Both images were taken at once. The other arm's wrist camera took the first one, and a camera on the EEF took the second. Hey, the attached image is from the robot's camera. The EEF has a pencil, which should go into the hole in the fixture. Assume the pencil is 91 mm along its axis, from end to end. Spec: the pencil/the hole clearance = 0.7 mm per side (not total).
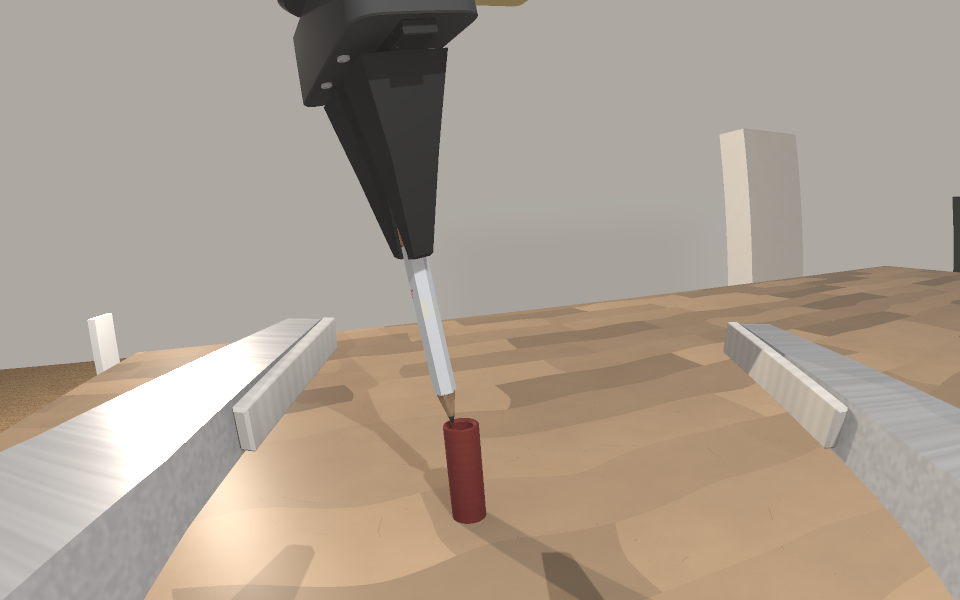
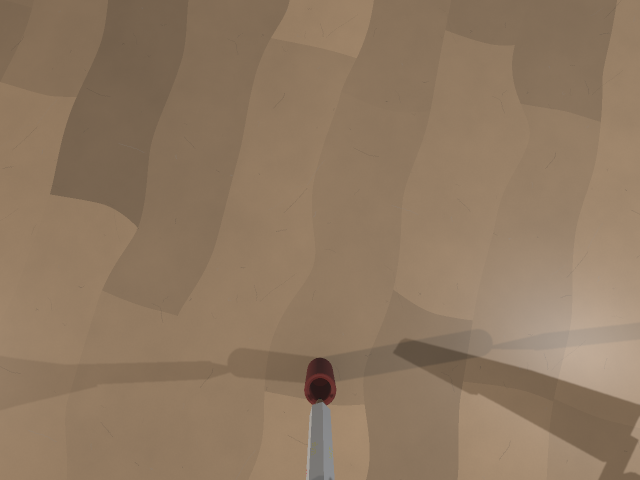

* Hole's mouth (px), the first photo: (460, 424)
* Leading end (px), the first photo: (452, 423)
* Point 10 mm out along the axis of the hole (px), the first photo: (458, 403)
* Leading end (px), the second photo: (319, 398)
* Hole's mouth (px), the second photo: (320, 390)
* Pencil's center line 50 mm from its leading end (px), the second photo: (319, 451)
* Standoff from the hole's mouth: 1 mm
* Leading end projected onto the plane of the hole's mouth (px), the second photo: (319, 397)
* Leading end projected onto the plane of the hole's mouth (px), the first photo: (453, 425)
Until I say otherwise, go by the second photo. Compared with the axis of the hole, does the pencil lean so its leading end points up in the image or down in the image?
Up
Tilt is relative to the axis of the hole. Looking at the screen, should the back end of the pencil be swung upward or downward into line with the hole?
upward
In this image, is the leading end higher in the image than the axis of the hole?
No
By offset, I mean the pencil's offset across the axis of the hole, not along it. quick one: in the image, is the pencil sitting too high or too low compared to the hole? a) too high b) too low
b
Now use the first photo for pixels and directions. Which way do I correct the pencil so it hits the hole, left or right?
right
